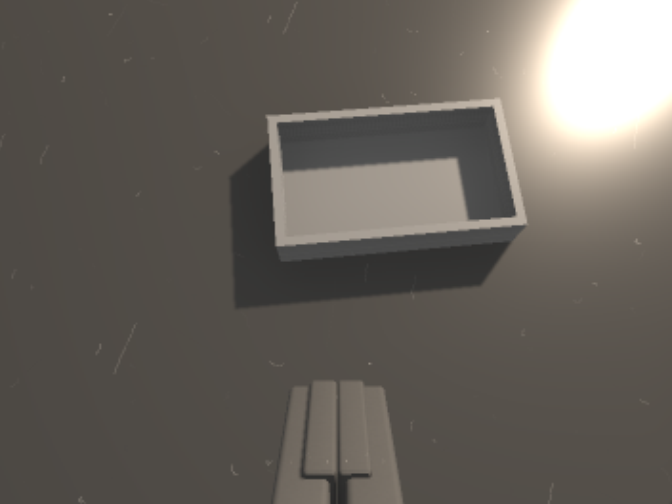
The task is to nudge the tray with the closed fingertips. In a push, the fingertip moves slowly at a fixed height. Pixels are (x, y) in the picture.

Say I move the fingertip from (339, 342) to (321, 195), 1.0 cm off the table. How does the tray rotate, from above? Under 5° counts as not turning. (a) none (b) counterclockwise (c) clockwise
c
